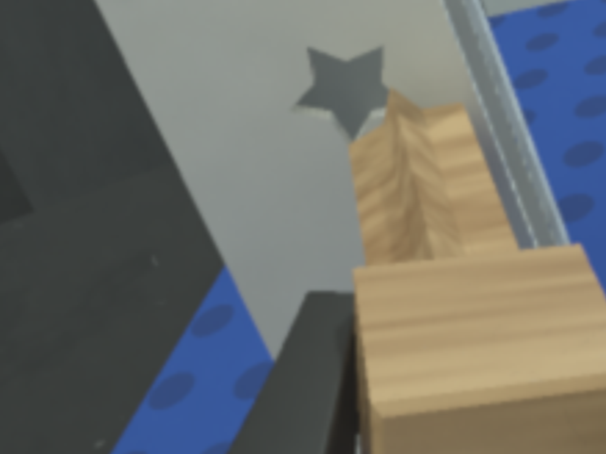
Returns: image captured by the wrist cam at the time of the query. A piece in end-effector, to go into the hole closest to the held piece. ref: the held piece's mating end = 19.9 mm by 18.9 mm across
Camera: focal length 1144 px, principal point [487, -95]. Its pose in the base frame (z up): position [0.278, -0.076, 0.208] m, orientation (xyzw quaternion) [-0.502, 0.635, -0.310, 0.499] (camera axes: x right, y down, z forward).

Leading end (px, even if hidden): [411, 138]
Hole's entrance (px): [348, 93]
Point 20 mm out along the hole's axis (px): [332, 158]
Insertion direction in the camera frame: [0.00, -0.33, 0.94]
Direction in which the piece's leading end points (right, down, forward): [-0.19, -0.27, 0.95]
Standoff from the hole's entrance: 2 mm
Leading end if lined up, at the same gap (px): [346, 98]
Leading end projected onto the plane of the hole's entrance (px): [411, 132]
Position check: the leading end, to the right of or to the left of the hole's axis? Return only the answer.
Right
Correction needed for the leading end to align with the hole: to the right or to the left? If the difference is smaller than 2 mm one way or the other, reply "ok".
Left
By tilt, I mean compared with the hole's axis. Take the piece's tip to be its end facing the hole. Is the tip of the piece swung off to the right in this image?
No.
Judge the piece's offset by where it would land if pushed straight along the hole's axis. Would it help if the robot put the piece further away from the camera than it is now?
No
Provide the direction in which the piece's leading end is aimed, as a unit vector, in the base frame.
[0.98, 0.20, 0.01]
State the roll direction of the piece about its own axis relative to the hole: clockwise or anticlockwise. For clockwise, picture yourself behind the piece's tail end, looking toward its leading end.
Clockwise
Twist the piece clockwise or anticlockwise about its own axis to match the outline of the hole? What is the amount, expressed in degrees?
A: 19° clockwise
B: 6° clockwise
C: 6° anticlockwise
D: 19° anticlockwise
D
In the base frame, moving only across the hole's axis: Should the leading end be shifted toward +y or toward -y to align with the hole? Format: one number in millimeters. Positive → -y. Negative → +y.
-7
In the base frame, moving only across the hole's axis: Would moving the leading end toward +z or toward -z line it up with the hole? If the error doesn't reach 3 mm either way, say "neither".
+z
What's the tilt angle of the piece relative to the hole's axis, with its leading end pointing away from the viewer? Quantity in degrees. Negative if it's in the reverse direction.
5
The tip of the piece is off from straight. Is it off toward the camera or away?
away
